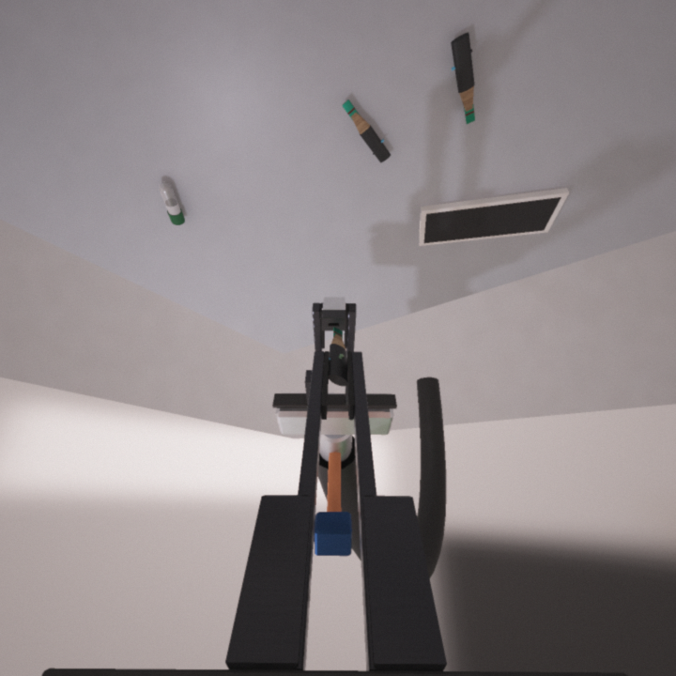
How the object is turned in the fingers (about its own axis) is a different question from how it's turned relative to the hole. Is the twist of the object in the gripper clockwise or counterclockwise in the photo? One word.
clockwise
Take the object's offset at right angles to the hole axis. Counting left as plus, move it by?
2.9 mm
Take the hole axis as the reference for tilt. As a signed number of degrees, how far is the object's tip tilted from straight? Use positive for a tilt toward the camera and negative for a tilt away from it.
-5.8°
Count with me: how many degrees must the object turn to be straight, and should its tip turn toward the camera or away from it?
5.8 degrees, toward the camera.
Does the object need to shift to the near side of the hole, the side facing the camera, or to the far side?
near
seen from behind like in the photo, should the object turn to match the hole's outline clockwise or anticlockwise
anticlockwise
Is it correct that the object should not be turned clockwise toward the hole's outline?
Yes
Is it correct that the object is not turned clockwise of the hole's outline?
No
